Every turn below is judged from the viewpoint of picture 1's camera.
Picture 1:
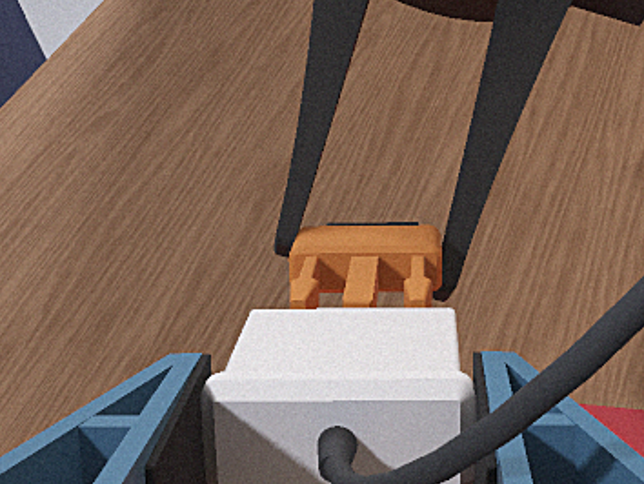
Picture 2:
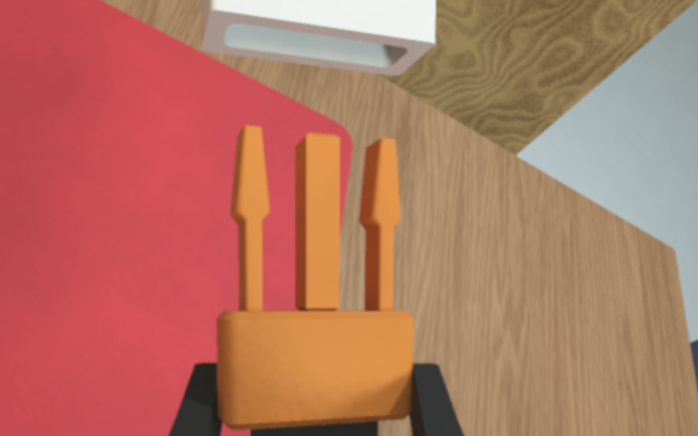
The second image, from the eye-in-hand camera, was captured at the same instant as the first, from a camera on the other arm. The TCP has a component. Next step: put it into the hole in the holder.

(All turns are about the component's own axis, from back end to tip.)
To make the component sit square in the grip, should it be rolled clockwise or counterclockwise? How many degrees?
Clockwise, 17 degrees
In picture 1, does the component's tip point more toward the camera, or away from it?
Toward
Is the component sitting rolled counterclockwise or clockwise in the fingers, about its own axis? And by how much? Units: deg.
Counterclockwise, 17 degrees
